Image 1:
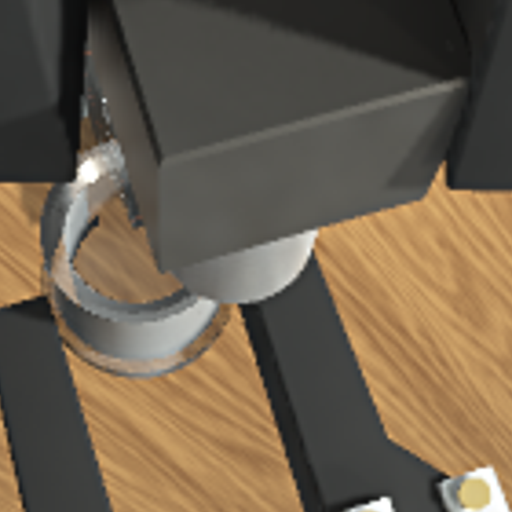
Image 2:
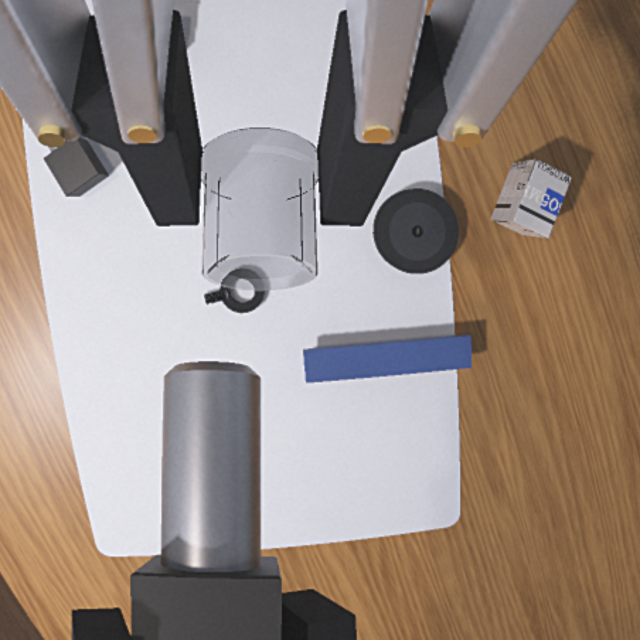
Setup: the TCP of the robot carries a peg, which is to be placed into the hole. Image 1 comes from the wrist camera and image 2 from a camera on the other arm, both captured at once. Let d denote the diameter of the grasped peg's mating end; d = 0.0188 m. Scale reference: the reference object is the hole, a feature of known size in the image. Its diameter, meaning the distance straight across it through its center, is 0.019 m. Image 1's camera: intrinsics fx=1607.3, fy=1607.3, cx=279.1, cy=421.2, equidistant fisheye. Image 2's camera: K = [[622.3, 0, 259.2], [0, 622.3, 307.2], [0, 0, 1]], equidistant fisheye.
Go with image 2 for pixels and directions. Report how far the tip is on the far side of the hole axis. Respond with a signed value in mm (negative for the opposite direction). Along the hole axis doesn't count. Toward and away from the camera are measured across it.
-9.6
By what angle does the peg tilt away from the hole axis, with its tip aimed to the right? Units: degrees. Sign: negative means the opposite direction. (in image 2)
0
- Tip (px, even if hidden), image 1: [233, 229]
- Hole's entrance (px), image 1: [136, 229]
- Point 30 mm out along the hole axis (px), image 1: [132, 151]
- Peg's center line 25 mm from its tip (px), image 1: [244, 158]
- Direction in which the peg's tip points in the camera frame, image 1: [-0.07, 0.18, 0.98]
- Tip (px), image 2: [212, 367]
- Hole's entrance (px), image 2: [259, 274]
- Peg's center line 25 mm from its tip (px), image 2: [211, 497]
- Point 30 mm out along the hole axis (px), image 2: [259, 412]
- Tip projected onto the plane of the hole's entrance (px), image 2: [214, 258]
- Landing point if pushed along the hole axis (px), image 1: [225, 279]
